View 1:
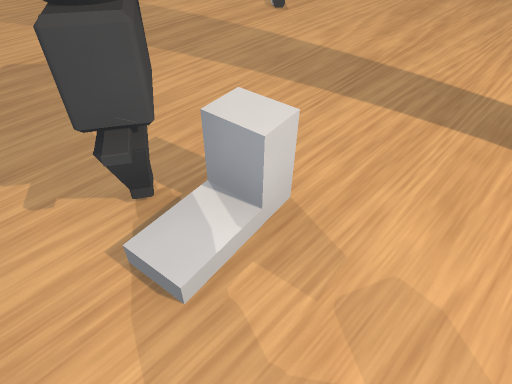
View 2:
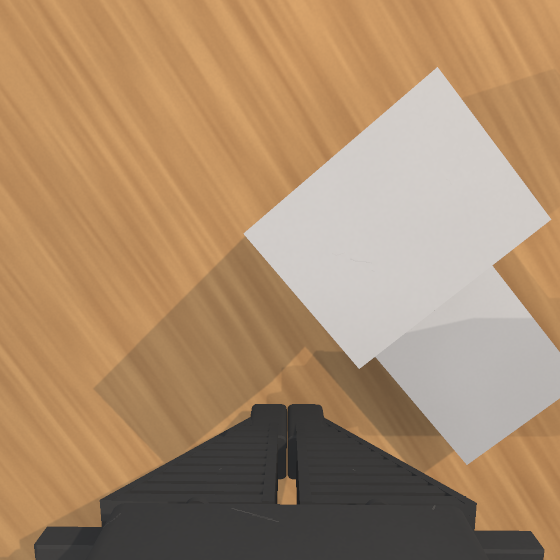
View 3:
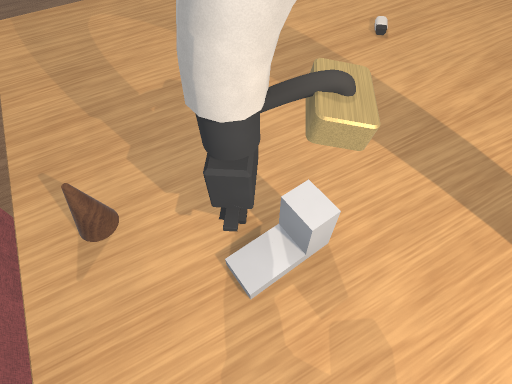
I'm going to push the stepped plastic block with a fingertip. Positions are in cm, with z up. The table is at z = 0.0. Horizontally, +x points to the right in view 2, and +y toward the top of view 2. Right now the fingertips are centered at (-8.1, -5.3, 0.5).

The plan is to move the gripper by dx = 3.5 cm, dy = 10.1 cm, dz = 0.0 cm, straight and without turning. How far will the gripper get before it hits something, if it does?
About 2.5 cm

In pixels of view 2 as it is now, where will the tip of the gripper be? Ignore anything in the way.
(413, 92)

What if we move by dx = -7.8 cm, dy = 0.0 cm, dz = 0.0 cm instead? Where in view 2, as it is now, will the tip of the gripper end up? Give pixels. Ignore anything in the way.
(47, 421)
